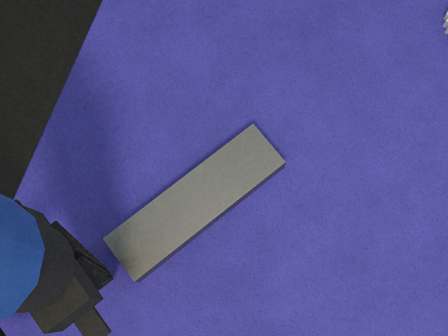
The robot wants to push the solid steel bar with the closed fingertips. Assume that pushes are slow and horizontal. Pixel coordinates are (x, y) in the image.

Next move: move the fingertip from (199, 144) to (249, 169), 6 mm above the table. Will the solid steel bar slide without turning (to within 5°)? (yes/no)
no
